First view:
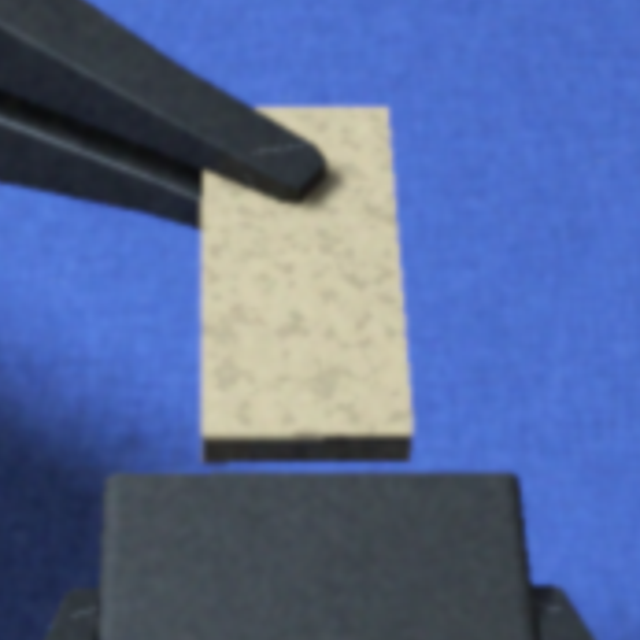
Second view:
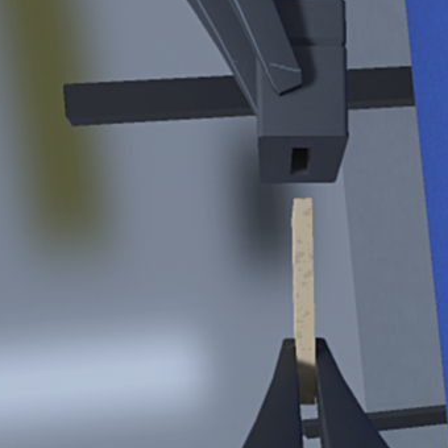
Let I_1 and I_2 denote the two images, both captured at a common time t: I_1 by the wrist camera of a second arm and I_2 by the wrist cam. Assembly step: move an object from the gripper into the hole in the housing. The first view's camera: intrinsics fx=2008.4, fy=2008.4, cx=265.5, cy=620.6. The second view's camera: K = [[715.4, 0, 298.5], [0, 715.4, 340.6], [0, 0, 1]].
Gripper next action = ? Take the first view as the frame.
It's lined up and straight, so guide it straight in.
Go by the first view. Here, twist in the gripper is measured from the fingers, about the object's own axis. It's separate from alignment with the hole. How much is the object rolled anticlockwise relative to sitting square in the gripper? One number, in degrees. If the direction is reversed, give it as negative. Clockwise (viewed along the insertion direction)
0.0
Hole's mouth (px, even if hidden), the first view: (310, 546)
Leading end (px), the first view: (306, 450)
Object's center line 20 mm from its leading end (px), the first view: (300, 262)
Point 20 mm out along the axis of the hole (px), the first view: (303, 344)
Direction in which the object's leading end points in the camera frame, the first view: [0.01, 0.80, -0.60]
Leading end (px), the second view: (301, 208)
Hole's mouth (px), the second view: (300, 161)
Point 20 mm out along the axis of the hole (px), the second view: (302, 264)
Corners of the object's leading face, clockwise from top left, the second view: (294, 197), (311, 197), (307, 218), (292, 218)
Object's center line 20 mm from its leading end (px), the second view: (303, 312)
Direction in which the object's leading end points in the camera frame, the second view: [-0.02, -1.00, 0.07]
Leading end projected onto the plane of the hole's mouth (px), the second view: (300, 161)
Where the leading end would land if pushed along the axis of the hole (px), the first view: (310, 546)
